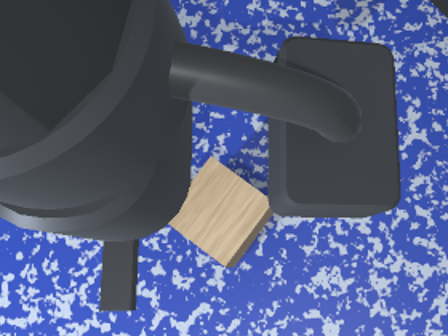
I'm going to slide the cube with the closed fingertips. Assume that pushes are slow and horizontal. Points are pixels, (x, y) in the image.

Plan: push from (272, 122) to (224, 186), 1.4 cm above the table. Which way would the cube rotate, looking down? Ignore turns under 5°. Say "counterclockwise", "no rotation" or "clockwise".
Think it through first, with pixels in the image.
In the image, it goes mostly down.
The center of mass is at (222, 214).
The push's line passes left of the center of mass.
Pushing down, left of the center of mass, turns it counterclockwise.
Answer: counterclockwise
